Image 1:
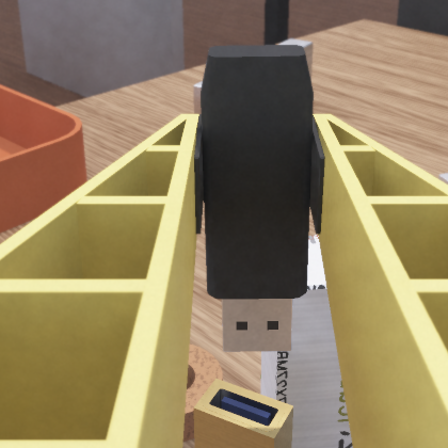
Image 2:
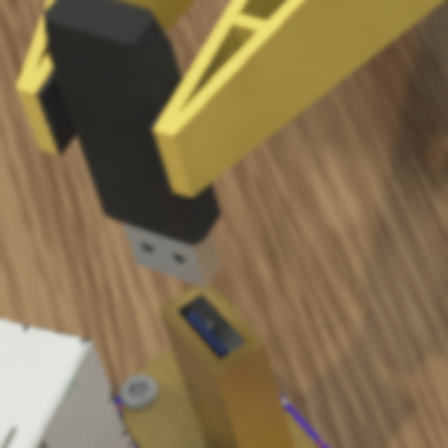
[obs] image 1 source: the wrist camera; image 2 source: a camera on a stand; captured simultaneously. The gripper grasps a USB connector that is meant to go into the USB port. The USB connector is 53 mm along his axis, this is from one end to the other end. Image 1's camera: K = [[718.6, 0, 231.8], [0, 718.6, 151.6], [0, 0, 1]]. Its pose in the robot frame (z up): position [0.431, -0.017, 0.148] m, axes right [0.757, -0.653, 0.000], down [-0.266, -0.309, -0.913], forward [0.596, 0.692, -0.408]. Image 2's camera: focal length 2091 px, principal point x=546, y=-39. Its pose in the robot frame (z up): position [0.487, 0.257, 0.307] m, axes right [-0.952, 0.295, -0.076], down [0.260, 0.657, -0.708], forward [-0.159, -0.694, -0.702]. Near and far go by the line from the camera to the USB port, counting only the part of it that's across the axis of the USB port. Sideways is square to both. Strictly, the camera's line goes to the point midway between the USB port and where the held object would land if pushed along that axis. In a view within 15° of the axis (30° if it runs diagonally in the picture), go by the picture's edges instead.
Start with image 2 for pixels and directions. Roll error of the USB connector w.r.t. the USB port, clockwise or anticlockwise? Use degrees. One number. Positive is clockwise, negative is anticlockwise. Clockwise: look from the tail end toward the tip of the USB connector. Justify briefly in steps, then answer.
Across its tip, its midline runs from x=143, y=253 to x=214, y=276
Matched to the USB port, that would run from x=157, y=240 to x=201, y=290
So it's rolled about 27° anticlockwise
Answer: -27

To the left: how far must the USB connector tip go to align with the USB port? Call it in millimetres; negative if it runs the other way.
-1.7

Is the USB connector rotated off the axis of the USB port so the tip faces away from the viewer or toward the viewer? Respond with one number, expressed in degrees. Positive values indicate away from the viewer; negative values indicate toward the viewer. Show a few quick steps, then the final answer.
If it were straight, the USB connector would be seen about 40° from end-on
It's seen about 39° from end-on
Its tail end leans 40 - 39 = 1° toward the viewer, so its tip points away from the viewer
Answer: 1

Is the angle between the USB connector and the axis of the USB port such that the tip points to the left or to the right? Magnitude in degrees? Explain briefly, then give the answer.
Tip at x=178, y=264
50 mm back along its center line: x=104, y=32
If it were straight, that would be at x=101, y=28
The difference has a component of 1.5 px to the right
At about 7.92 px/mm, that's 1.5 / 7.92 = 0.2 mm
Its tail end leans asin(0.2 / 50) = 0° that way
Answer: 0 degrees

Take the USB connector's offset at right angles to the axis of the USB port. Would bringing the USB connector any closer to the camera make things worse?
No
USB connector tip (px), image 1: x=256, y=344
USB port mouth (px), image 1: x=243, y=406
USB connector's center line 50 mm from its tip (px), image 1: x=256, y=72
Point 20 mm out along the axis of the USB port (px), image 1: x=244, y=318
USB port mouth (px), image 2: x=211, y=326
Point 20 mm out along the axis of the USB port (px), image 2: x=184, y=244
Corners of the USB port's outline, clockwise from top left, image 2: x=176, y=310, x=202, y=292, x=246, y=342, x=220, y=360
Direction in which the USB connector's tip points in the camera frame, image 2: [0.07, 0.70, 0.71]
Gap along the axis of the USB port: 14.3 mm
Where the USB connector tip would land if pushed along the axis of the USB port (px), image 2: x=197, y=322
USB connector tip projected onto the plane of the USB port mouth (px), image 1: x=255, y=406

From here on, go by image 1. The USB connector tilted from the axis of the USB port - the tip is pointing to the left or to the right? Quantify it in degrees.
Right, 1 degree
